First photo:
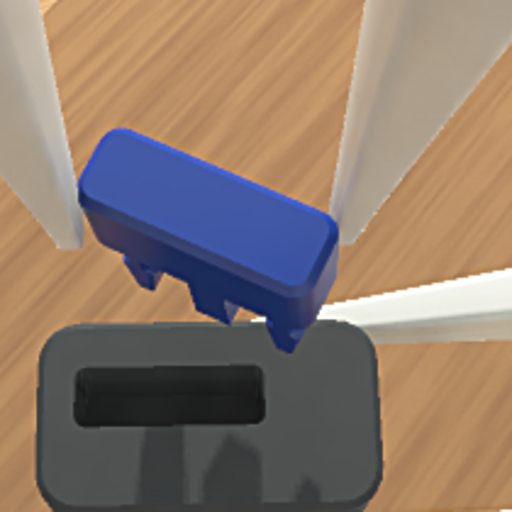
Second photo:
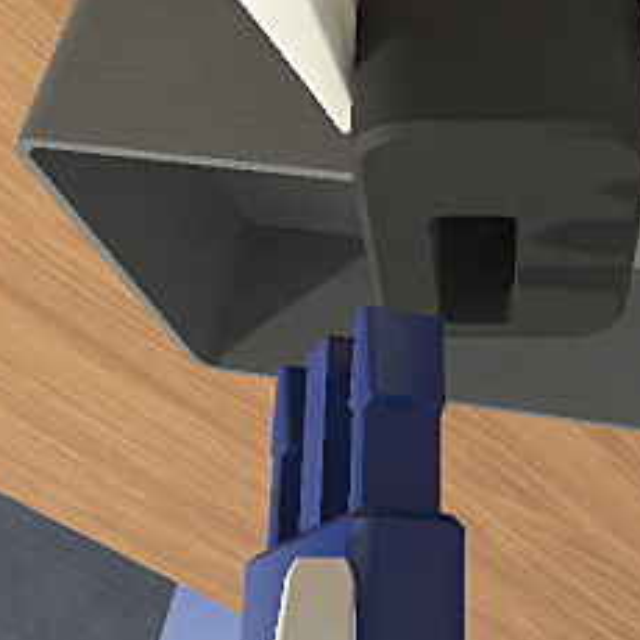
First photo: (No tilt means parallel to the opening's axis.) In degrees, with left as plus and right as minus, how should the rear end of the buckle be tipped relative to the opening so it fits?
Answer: -5°
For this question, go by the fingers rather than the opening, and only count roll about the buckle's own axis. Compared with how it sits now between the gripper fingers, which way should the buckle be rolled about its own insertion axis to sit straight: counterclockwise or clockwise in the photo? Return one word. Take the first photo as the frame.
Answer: counterclockwise
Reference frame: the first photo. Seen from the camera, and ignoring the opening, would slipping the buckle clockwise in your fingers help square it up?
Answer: No
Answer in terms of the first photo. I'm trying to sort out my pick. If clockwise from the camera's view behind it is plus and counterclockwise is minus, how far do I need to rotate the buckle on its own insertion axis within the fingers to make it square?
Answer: -27°
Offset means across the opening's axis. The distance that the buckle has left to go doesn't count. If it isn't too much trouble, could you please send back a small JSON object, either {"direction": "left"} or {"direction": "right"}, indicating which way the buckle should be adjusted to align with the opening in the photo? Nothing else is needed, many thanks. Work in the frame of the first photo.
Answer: {"direction": "left"}
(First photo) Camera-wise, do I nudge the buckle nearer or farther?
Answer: nearer
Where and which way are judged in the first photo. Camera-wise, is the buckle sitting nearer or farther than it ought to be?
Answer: farther
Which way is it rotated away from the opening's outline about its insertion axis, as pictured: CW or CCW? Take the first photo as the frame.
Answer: CW
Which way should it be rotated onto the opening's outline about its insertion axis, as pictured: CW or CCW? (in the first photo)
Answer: CCW
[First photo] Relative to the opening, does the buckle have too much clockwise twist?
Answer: Yes.
